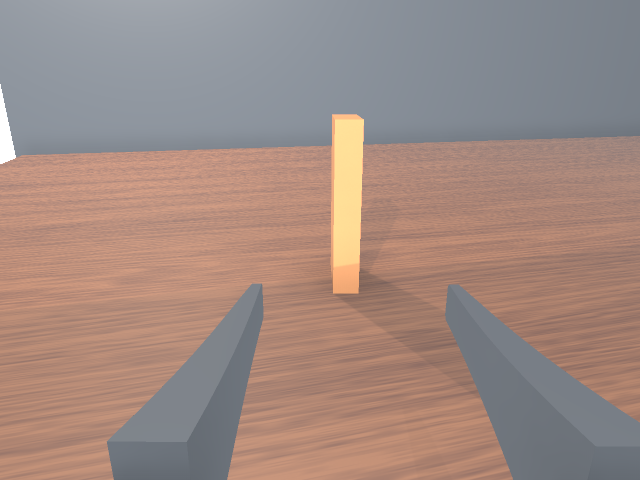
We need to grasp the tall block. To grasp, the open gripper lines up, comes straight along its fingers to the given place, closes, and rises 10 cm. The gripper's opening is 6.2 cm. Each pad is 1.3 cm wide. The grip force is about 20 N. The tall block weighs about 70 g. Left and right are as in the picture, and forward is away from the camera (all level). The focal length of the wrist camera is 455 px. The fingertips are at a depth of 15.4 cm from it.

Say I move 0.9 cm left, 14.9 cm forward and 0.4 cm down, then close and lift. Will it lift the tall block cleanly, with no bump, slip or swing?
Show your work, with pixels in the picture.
Open fingertips: (276, 203) and (371, 203)
Their height above the table: 4.8 cm
Way in: clear.
The fingers overlap it by 3.5 cm from their tips.
Width at the pads: 1.8 cm
Once gripped, the pads press on it head-on.
Weight: about 70 g
Center of mass: (345, 201)
The pads can hold that.
Answer: Yes

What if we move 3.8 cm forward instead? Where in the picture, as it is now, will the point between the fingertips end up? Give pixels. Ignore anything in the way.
(347, 259)
